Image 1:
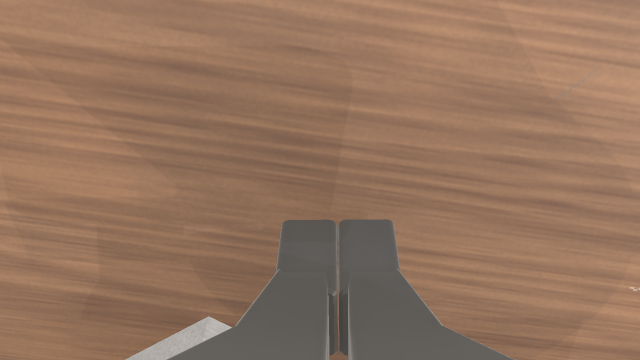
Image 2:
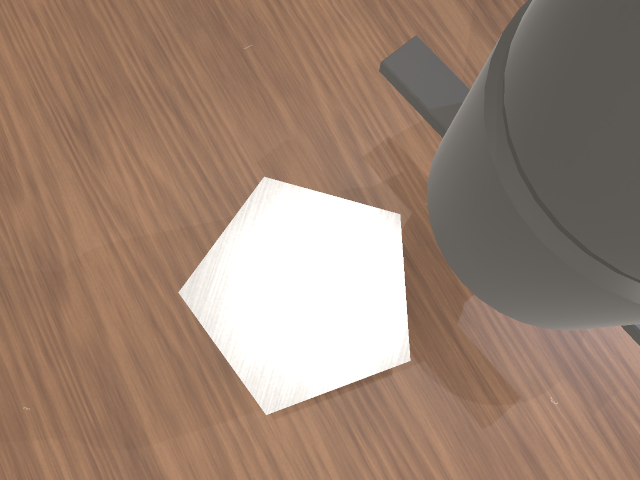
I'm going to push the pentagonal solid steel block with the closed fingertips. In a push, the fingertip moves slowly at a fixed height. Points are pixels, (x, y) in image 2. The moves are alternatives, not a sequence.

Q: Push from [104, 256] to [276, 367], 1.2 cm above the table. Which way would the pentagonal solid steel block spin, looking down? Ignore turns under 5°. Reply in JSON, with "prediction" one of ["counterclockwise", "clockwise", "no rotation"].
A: {"prediction": "counterclockwise"}

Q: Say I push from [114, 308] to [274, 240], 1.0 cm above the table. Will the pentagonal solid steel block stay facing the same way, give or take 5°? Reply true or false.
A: false

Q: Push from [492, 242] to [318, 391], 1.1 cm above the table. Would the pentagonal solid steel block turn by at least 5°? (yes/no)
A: yes

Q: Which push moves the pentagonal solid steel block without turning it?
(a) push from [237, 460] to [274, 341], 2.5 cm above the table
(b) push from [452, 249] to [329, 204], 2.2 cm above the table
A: (a)
